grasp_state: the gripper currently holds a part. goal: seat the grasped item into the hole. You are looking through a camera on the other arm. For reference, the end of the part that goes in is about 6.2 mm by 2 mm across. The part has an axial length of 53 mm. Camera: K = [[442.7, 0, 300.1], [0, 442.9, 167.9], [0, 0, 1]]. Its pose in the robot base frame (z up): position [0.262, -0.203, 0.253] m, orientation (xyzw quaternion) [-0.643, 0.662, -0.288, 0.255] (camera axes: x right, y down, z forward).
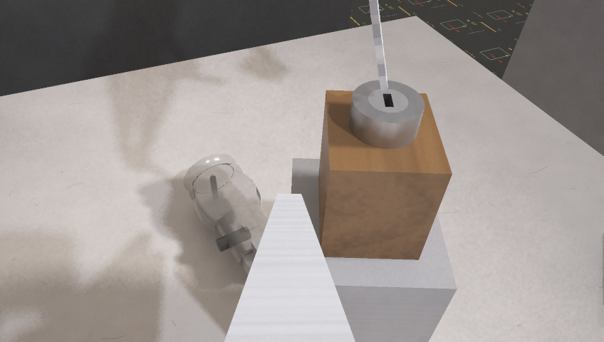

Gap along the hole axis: 4.6 mm

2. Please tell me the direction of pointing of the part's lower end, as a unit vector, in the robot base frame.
[0.01, -0.27, -0.96]

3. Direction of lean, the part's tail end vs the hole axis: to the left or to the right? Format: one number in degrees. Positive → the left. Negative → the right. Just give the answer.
+15

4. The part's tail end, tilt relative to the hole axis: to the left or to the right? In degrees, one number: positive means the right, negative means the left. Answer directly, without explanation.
-15

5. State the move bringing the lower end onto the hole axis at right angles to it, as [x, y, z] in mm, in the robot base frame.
[0.3, -2.0, 0.0]

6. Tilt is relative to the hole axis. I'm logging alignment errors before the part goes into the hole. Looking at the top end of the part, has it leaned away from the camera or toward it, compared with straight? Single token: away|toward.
toward
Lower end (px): (384, 88)
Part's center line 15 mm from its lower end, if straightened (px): (393, 42)

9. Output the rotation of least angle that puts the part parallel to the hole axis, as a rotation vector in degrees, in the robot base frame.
[15, 0, 0]

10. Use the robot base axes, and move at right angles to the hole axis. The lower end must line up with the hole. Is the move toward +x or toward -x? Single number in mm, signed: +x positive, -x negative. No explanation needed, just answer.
+0.3
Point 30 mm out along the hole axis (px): (408, 4)

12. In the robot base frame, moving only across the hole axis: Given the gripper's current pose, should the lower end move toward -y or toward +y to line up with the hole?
-y
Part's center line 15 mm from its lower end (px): (378, 43)
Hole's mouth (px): (388, 100)
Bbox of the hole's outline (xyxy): [382, 93, 393, 107]
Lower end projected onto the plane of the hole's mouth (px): (381, 100)
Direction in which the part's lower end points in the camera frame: [0.23, 0.68, 0.70]

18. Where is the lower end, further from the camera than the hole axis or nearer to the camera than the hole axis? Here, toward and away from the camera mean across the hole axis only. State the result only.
Nearer
